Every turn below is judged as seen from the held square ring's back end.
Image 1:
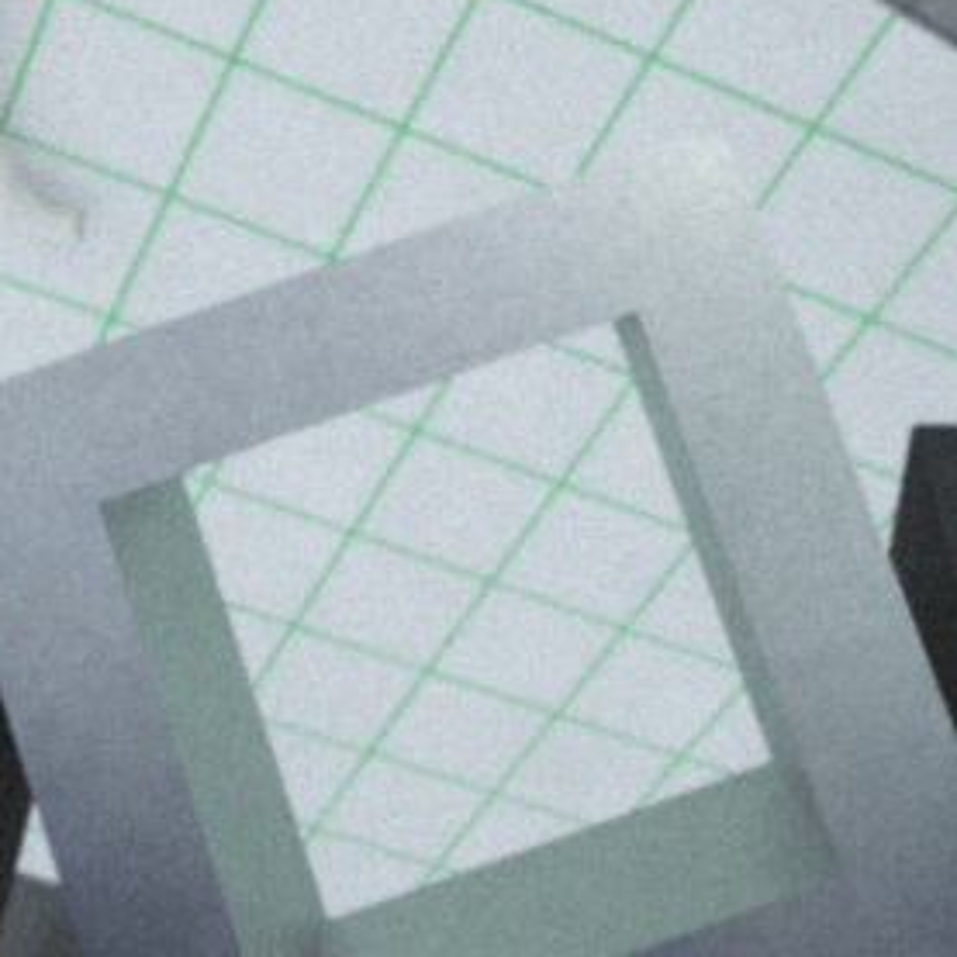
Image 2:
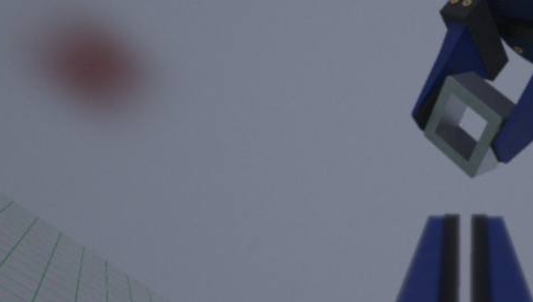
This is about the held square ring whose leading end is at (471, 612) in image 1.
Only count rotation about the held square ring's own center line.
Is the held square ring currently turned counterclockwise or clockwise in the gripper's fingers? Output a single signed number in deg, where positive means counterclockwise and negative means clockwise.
20
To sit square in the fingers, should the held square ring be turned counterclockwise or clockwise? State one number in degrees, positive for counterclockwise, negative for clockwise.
-20
